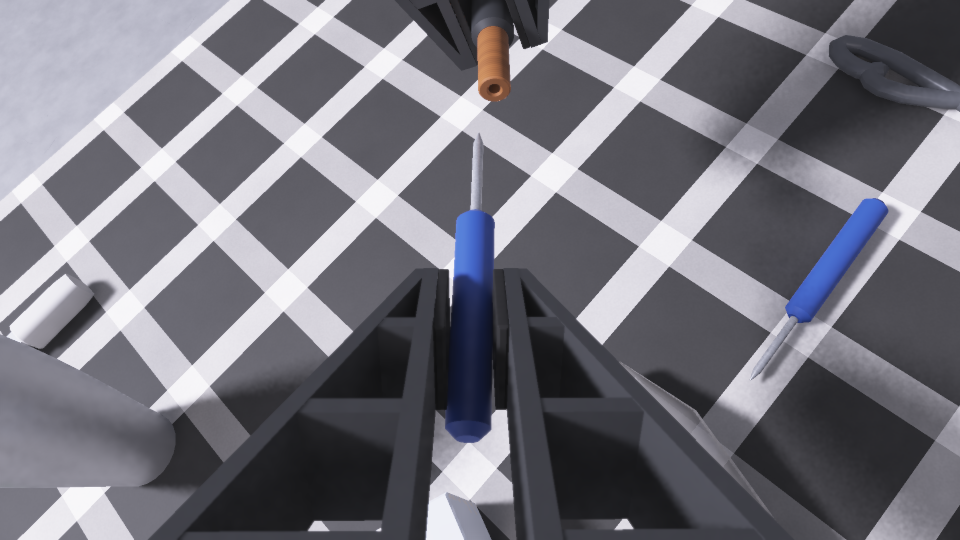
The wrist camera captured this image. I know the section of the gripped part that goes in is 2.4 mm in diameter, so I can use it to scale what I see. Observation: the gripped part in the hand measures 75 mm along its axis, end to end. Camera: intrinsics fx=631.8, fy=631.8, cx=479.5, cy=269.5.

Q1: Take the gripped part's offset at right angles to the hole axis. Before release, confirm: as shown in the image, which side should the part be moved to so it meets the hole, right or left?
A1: Right
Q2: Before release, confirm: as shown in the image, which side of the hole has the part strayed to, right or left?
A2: Left
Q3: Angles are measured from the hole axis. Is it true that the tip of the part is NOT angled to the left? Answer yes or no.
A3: yes
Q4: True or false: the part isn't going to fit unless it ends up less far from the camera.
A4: True
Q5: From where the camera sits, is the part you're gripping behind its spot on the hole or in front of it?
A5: Behind
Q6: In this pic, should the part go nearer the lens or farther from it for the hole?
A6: Nearer
